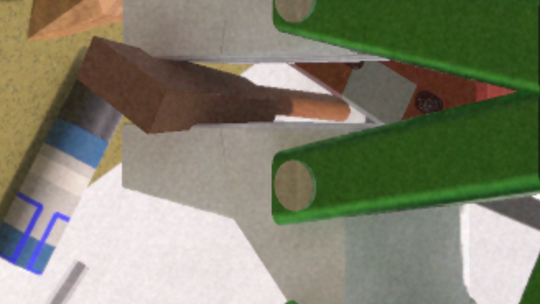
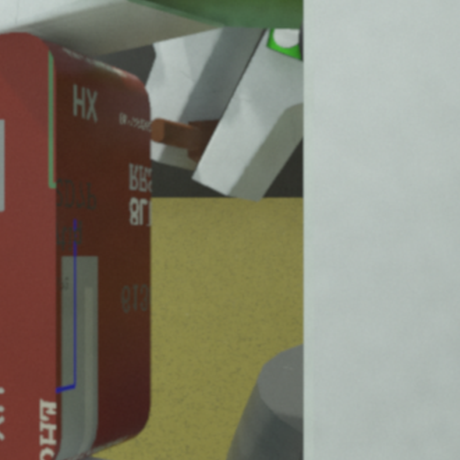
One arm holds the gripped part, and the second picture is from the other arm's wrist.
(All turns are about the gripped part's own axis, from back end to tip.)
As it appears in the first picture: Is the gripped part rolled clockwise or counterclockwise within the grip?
clockwise

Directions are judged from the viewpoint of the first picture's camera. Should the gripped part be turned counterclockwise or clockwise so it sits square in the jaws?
counterclockwise

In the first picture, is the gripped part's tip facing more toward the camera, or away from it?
away

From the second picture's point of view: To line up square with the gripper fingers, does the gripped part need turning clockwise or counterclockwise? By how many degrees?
clockwise, 27 degrees

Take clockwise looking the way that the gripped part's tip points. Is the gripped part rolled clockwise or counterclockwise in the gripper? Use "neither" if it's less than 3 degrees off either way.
clockwise

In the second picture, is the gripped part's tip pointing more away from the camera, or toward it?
toward
